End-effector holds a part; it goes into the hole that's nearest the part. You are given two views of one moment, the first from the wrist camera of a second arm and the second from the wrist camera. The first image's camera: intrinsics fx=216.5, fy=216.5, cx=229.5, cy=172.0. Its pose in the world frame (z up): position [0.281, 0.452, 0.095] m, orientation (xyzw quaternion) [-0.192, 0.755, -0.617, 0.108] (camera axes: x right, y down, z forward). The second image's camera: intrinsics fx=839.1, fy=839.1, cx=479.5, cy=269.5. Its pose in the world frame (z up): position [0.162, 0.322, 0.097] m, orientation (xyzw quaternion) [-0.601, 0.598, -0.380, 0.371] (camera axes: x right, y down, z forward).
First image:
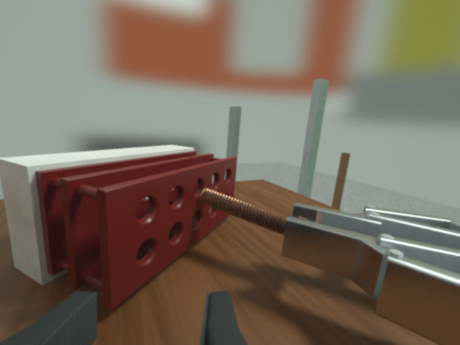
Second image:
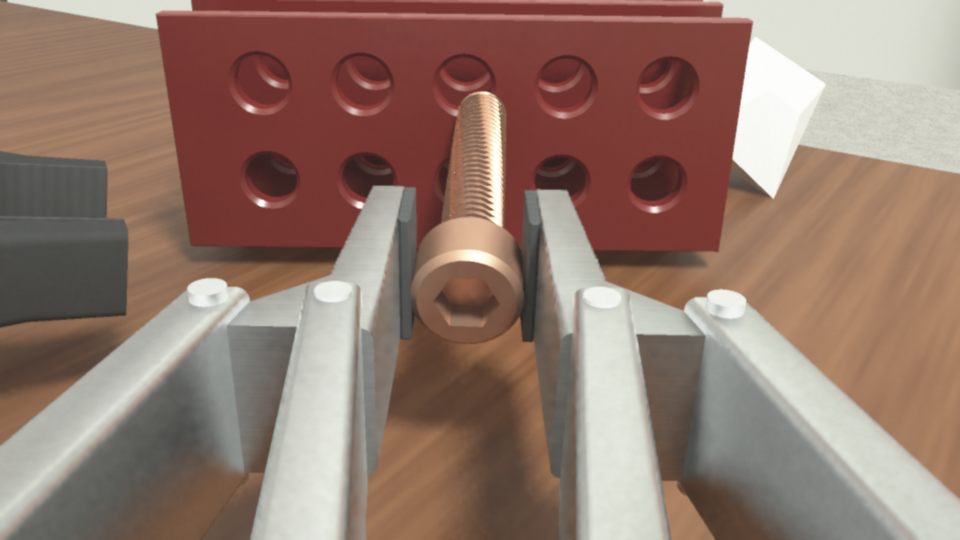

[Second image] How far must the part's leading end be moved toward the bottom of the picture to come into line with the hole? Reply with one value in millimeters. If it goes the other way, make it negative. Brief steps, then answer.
Tip at (481, 113), hole at (464, 85)
Gap along the axis ≈ 1.7 mm
Pushed straight in, it lands at (481, 112)
Its miss has a component of 26.2 px toward the bottom of the picture
Scale that way ≈ 4.1 px/mm
Offset = 26.2 / 4.1 = 6.4 mm
Final answer: -6.4
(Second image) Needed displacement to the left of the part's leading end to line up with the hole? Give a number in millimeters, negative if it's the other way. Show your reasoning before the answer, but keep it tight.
Tip at (481, 113), hole at (464, 85)
Gap along the axis ≈ 1.7 mm
Pushed straight in, it lands at (481, 112)
Its miss has a component of 17.4 px to the right
Scale that way ≈ 4.15 px/mm
Offset = 17.4 / 4.15 = 4.2 mm
Final answer: 4.2
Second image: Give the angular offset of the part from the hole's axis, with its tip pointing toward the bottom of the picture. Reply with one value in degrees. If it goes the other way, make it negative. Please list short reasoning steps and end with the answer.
Tip at (481, 113)
50 mm back along its center line: (473, 214)
If it were straight, that would be at (482, 185)
The difference has a component of 29.2 px toward the bottom of the picture
At about 4.95 px/mm, that's 29.2 / 4.95 = 5.9 mm
Its tail end leans asin(5.9 / 50) = 7° that way, so its tip points toward the top of the picture
Final answer: -7
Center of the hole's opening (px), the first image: (198, 188)
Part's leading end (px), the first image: (203, 195)
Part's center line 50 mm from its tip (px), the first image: (267, 220)
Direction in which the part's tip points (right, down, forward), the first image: [-0.87, -0.28, 0.40]
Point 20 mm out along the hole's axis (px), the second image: (462, 107)
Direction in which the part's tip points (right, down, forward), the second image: [0.03, -0.54, 0.84]
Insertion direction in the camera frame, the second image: [0.00, -0.44, 0.90]
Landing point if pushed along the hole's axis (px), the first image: (201, 195)
